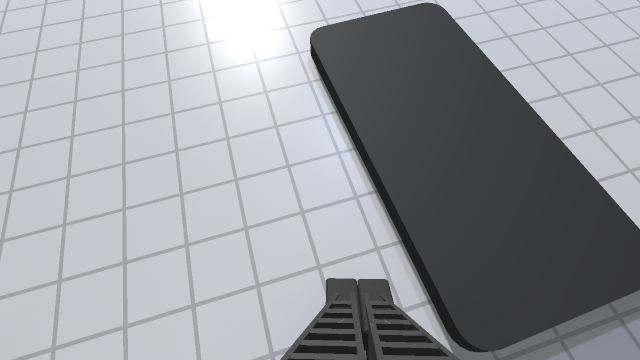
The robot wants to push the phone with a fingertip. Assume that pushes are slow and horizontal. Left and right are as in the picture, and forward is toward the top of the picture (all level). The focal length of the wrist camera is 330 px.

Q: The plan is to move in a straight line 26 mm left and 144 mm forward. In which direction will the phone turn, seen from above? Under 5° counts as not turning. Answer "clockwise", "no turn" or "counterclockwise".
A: no turn
